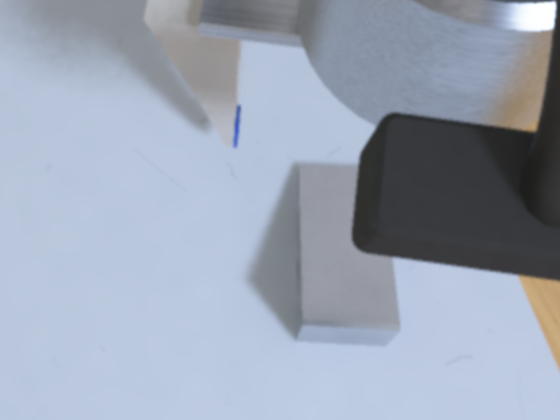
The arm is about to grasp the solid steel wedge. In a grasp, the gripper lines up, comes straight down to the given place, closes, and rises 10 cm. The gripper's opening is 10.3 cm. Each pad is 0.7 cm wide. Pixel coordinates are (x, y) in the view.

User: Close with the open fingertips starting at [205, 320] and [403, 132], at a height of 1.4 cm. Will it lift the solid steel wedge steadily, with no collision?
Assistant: No
